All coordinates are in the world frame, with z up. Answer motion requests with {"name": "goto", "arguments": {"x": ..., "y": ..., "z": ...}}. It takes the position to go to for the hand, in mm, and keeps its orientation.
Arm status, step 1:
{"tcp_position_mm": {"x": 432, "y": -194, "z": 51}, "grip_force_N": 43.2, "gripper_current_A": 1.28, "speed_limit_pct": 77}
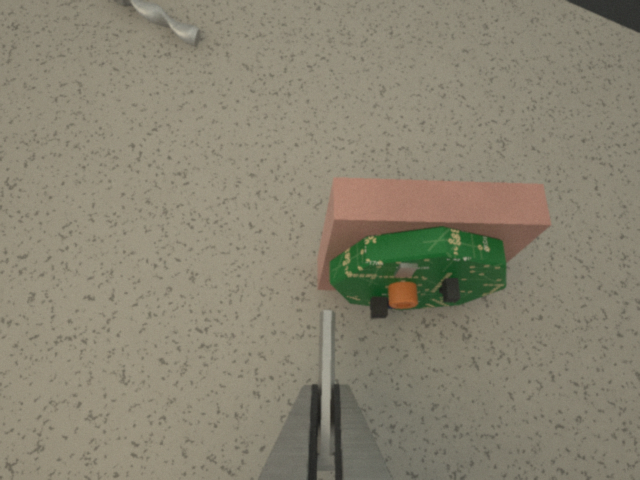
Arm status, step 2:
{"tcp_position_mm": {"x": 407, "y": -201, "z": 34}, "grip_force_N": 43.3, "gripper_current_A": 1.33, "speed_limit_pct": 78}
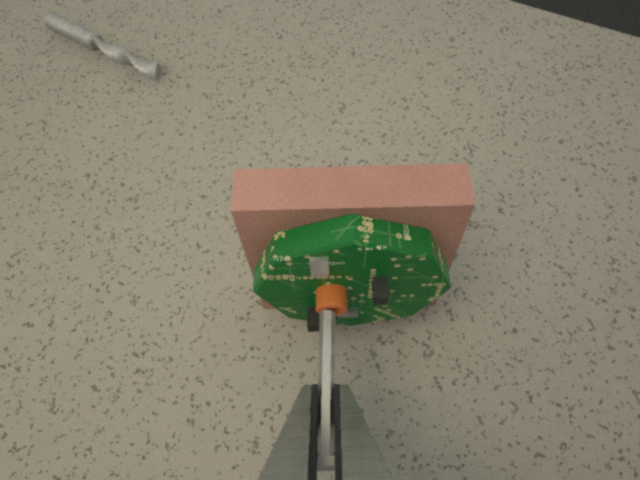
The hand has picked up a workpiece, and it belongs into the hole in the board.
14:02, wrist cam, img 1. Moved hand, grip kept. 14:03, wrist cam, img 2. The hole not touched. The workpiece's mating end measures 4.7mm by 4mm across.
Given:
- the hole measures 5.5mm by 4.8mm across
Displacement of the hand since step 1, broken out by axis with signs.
{"x": -25, "y": -7, "z": -17}
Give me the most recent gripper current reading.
1.33 A
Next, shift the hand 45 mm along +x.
{"name": "goto", "arguments": {"x": 452, "y": -201, "z": 34}}
